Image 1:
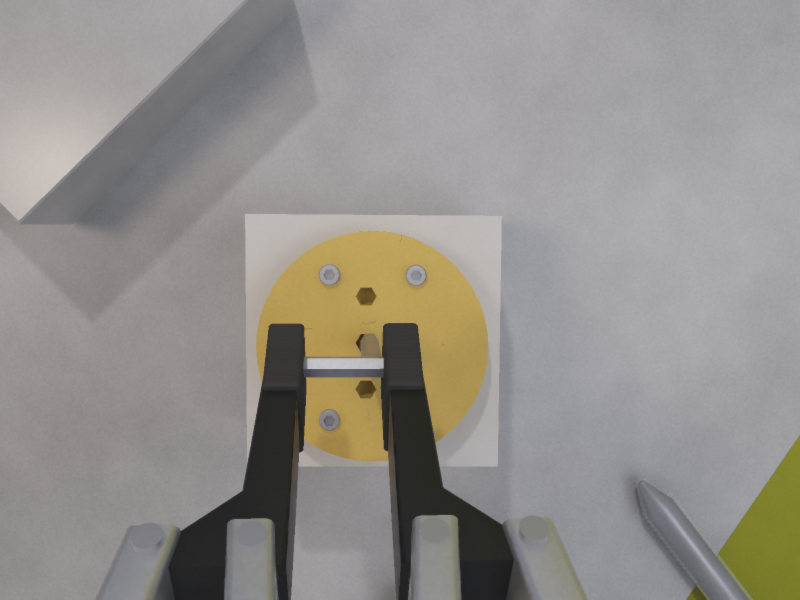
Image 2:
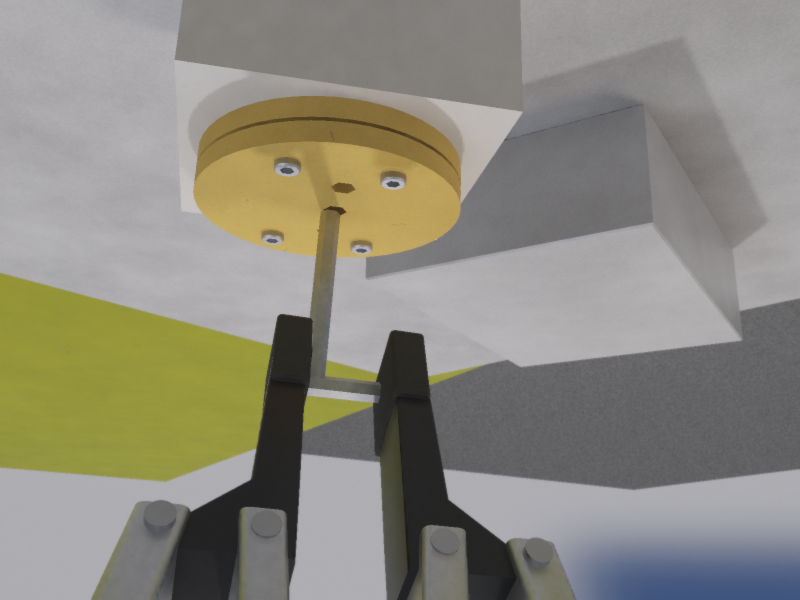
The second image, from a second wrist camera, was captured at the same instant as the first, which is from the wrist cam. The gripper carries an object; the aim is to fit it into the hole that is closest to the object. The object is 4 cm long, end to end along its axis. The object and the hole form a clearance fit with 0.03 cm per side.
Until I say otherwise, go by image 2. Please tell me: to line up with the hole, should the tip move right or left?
right

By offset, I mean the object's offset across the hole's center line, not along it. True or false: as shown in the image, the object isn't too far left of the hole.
False

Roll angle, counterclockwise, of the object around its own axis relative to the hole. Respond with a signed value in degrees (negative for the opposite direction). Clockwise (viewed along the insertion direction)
0.0

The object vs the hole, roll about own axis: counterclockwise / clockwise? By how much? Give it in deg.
0.0°

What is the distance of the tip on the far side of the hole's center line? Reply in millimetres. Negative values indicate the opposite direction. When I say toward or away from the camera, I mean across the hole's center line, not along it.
0

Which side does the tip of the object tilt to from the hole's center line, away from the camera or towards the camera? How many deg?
away, 0.3°

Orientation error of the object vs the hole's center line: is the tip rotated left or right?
right

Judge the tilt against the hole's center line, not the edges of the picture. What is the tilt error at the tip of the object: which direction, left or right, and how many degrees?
Right, 2.1°
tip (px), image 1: (369,340)
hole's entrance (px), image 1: (366,343)
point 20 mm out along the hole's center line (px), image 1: (363,355)
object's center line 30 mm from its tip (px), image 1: (371,360)
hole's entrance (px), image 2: (335,211)
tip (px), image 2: (330,212)
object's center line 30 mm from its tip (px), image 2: (317,347)
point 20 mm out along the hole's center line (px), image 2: (329,299)
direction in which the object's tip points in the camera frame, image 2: [0.06, -0.94, 0.34]
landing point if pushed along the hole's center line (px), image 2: (330,211)
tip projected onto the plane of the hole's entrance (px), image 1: (369,340)

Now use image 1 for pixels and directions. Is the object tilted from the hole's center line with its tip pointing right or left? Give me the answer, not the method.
left

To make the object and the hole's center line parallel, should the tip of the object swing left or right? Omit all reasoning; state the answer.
right
